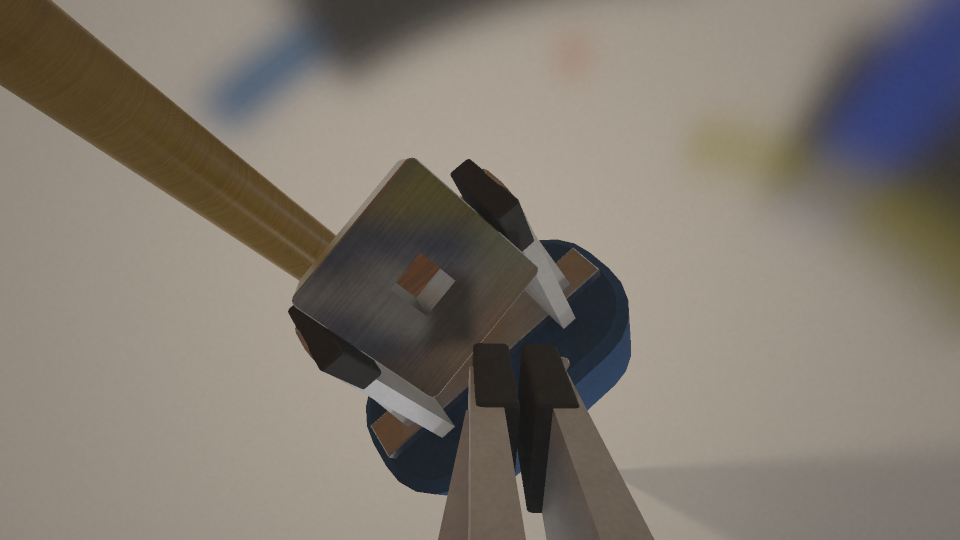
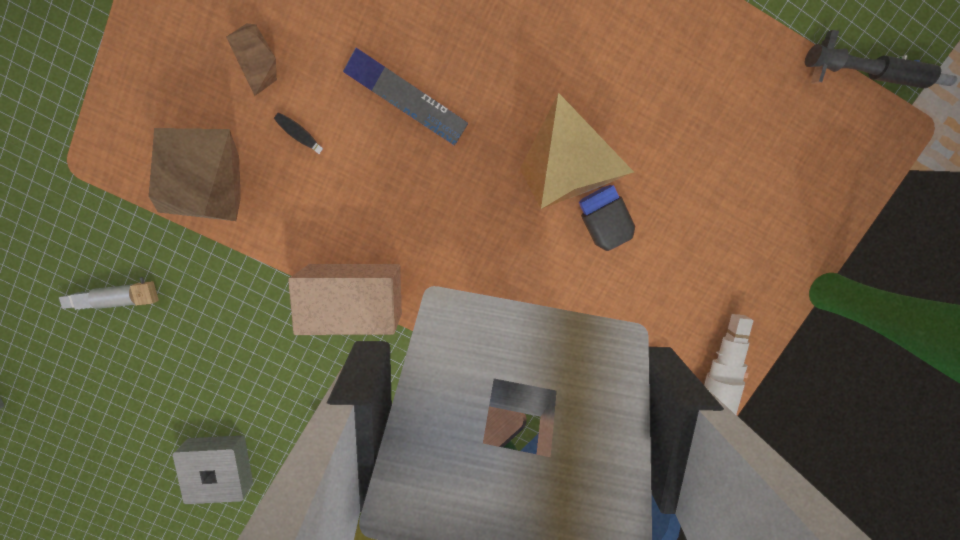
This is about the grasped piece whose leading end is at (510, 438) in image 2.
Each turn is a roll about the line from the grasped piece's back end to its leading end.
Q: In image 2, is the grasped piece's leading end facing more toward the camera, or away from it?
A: Away
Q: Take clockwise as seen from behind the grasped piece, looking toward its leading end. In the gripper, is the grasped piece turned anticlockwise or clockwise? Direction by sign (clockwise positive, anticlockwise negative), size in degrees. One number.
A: 10
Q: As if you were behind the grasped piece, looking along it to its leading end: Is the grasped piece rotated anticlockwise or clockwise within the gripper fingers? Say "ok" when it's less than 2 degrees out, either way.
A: Clockwise
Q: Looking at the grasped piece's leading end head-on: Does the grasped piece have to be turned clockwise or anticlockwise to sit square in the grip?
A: Clockwise
